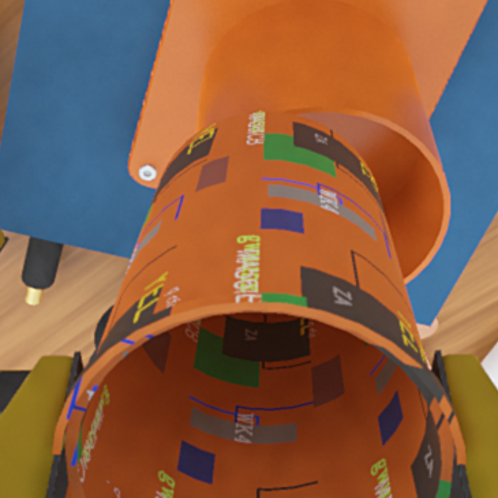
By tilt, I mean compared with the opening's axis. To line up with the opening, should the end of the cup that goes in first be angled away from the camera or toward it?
toward
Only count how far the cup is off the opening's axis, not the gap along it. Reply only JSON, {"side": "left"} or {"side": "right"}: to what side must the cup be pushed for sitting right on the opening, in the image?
{"side": "right"}
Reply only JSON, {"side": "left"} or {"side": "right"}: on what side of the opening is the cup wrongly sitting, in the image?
{"side": "left"}
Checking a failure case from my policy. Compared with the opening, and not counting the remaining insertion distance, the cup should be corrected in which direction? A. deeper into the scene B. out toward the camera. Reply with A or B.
A
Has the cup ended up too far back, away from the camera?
No
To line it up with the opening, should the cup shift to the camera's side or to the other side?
the other side
